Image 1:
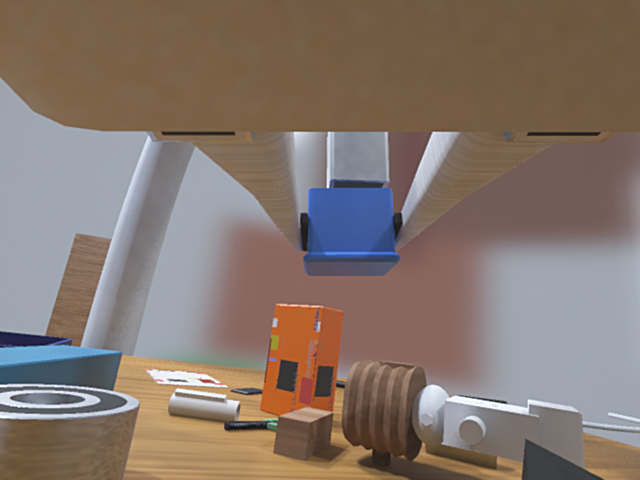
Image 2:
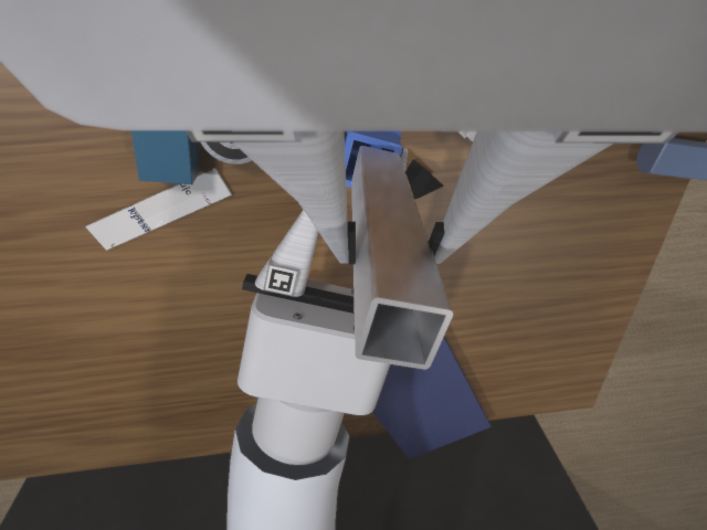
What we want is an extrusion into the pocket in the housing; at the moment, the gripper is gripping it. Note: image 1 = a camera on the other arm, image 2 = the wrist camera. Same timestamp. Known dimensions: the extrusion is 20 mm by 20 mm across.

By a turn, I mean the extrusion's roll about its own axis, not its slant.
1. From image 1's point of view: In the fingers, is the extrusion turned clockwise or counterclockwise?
Counterclockwise
